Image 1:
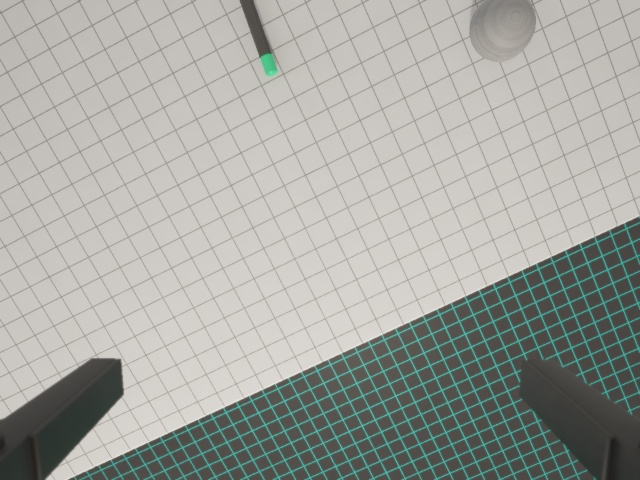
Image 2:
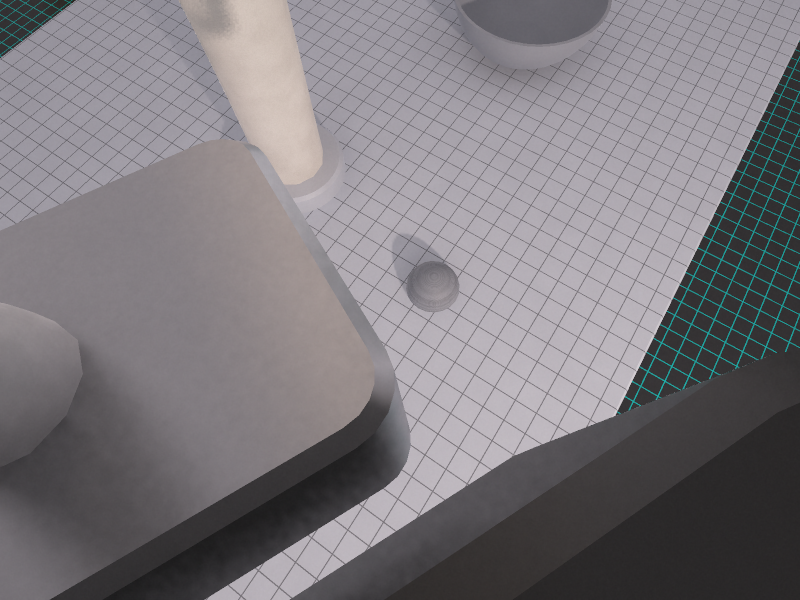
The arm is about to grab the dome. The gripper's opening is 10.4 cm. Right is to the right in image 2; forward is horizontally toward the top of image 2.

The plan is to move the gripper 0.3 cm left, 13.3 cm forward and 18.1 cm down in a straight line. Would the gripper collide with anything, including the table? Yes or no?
No
